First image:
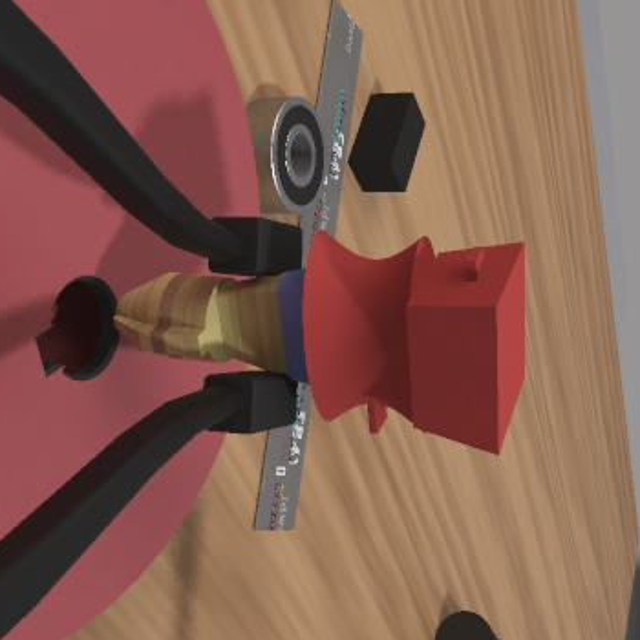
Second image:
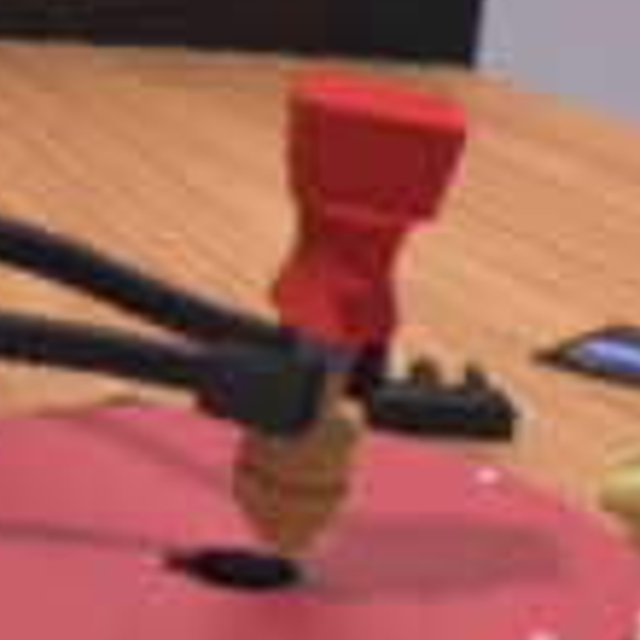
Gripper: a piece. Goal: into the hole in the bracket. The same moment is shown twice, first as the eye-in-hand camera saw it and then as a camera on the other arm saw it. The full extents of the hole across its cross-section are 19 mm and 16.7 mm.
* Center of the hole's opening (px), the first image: (86, 328)
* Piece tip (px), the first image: (126, 311)
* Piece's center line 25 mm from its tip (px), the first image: (256, 322)
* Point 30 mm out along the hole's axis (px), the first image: (235, 339)
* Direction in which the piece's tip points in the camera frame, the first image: [-0.95, -0.07, 0.30]
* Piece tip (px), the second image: (285, 544)
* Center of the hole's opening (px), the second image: (241, 568)
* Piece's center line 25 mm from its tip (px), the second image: (316, 387)
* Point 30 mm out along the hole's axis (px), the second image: (260, 373)
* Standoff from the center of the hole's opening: 4 mm
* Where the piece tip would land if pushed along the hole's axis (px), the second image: (282, 570)
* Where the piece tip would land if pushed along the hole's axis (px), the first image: (107, 310)
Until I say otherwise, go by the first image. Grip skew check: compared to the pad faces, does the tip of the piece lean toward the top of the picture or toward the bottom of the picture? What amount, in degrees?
3 degrees up
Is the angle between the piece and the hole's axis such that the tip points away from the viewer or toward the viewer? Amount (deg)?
6 degrees toward
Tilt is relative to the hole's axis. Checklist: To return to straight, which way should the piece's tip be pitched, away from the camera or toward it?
The tip should be pitched 6° away from the camera.
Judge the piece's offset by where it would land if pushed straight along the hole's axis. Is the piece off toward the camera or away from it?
away
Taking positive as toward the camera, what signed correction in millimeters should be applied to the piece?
+5 mm
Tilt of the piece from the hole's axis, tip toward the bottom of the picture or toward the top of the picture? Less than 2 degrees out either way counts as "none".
none
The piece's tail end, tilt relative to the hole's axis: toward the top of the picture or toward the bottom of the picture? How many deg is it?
1 degree down
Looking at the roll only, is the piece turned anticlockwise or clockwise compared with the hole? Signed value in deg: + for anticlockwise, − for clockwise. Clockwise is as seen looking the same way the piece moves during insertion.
2
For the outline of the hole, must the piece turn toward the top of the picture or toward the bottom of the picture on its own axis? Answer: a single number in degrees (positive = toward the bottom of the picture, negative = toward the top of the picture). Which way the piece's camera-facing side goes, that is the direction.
-2
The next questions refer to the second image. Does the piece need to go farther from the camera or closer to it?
Closer to the camera, by 1 mm.
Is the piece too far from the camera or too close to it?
Too far from the camera, by 1 mm.
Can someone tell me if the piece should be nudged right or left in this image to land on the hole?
It should be nudged left.
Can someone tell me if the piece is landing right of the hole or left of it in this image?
It's landing right of it.
